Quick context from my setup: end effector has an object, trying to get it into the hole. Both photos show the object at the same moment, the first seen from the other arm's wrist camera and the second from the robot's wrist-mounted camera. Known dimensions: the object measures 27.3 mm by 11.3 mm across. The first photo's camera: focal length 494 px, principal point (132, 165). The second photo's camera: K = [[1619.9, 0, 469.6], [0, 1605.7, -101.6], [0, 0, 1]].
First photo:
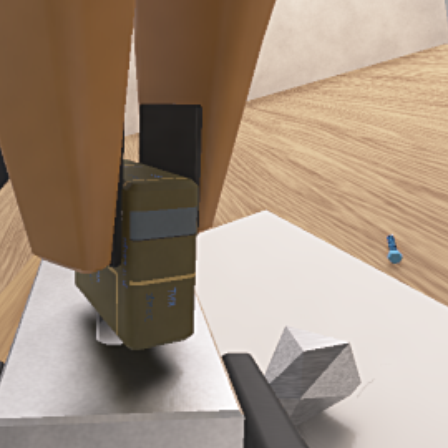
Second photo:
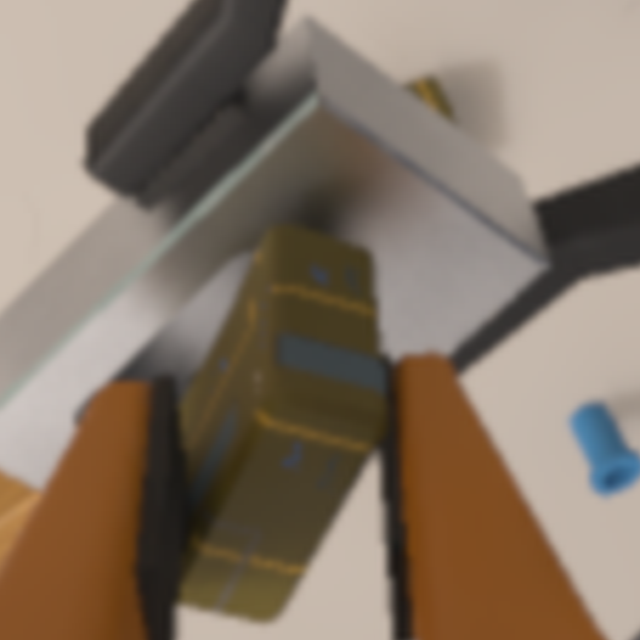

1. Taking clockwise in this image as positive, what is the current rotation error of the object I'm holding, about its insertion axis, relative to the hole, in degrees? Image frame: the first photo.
-21°
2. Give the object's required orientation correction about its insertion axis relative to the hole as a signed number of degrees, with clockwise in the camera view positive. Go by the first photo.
21°
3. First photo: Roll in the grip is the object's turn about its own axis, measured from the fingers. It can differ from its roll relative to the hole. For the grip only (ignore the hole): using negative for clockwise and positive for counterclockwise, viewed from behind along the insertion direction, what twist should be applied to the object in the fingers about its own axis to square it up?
27°
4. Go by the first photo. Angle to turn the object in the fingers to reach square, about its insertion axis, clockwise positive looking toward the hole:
-27°
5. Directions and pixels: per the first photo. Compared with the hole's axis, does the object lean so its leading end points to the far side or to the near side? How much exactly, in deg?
4 degrees to the near side
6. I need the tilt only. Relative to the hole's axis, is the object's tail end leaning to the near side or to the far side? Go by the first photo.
Far side
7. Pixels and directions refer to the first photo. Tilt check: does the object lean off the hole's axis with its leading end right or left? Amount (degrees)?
1 degree left
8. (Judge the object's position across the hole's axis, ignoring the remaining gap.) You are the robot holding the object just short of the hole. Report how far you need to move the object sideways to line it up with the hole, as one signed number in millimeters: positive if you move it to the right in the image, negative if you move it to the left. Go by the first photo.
+1 mm
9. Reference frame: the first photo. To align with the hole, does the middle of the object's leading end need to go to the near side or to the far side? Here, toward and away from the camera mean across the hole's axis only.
Far side
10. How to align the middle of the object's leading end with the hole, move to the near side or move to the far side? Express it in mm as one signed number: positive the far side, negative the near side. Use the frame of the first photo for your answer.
9
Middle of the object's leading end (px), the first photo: (127, 310)
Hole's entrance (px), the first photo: (131, 301)
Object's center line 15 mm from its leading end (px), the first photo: (129, 224)
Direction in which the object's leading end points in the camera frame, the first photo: [-0.01, 0.99, 0.14]
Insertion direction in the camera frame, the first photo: [0.01, 0.98, 0.20]
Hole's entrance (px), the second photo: (203, 364)
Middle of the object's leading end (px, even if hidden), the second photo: (275, 330)
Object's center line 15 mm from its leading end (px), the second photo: (274, 441)
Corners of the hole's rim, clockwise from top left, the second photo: (62, 422), (251, 242), (346, 305), (159, 478)
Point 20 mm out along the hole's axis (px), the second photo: (207, 510)
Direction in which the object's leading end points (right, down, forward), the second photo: [-0.10, -0.45, 0.89]
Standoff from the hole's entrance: 3 mm
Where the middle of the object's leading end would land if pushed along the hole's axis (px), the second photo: (273, 311)
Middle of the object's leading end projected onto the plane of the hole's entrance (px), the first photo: (127, 327)
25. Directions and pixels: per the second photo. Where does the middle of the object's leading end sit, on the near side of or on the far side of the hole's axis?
Near side
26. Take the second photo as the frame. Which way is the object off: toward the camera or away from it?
Toward the camera, 6 mm.
